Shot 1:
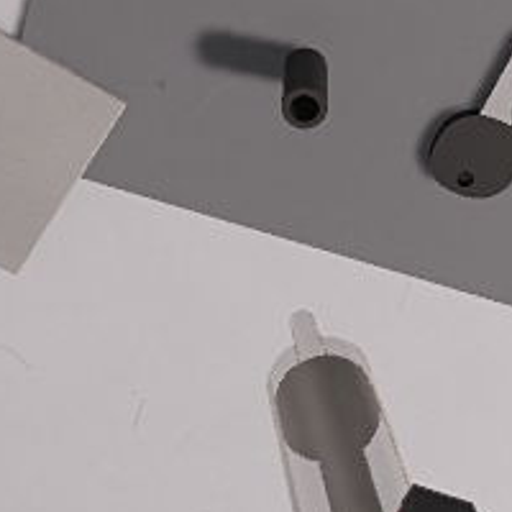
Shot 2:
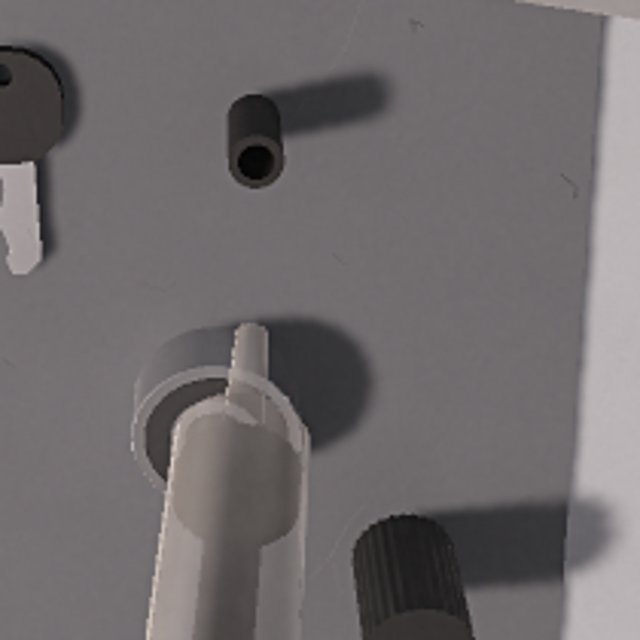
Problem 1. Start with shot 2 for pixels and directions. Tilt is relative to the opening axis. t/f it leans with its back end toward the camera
false
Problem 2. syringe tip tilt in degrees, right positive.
5
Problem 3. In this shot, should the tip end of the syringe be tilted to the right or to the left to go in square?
It should be tilted to the left.
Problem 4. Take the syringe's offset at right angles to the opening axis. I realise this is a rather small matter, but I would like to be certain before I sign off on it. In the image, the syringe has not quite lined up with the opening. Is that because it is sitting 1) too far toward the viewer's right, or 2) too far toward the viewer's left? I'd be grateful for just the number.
2
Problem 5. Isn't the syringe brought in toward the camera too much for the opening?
Yes
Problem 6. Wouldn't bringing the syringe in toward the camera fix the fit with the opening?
No
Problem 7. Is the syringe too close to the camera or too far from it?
Too close
